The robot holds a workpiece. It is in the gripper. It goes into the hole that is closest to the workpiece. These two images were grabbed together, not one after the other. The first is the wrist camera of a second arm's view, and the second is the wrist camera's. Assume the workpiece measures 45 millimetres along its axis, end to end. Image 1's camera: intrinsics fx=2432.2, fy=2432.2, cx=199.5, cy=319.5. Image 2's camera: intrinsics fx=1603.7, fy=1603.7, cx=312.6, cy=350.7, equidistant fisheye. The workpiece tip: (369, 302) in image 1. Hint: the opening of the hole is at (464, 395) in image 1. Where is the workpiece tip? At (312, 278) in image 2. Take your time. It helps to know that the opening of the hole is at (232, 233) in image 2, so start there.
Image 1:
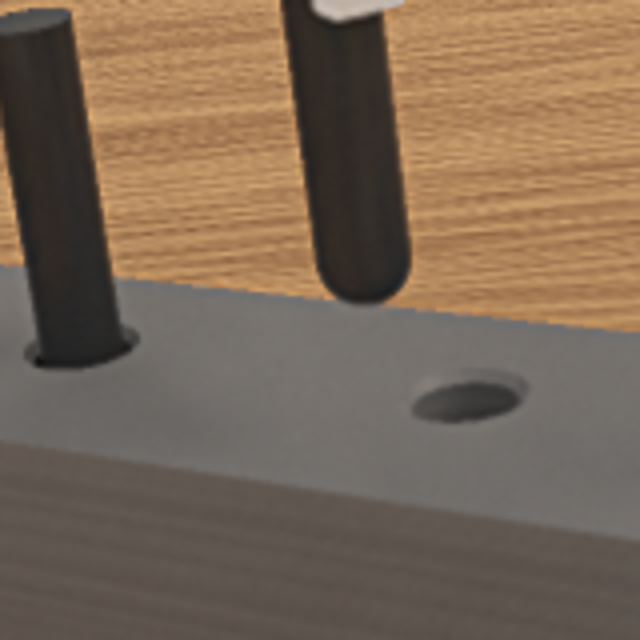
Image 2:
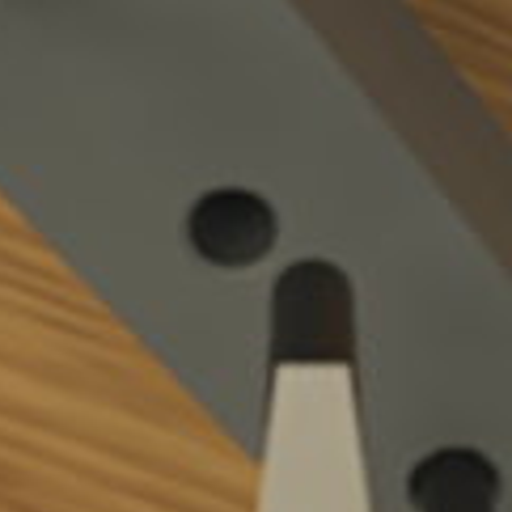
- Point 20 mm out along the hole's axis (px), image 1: (437, 134)
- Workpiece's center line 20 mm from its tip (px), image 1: (334, 26)
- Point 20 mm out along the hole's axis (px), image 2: (221, 360)
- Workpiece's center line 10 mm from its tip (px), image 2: (312, 347)
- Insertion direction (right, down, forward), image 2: [0.00, -0.54, 0.84]
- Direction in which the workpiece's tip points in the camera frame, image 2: [0.00, -0.56, 0.83]
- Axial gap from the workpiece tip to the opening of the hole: 9.5 mm
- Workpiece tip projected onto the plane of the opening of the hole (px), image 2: (312, 222)
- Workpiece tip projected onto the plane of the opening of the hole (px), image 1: (383, 424)

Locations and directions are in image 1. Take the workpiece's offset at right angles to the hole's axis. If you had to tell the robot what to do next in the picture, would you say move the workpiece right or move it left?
I'd say move it right.

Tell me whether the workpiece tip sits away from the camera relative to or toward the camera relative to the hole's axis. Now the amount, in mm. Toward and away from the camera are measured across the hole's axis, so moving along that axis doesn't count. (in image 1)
Toward, 3.6 mm

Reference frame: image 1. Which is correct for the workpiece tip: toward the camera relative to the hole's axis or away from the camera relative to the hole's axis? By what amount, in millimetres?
Toward, 3.6 mm

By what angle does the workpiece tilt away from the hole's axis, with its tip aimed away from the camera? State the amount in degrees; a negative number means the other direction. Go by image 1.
-1.3
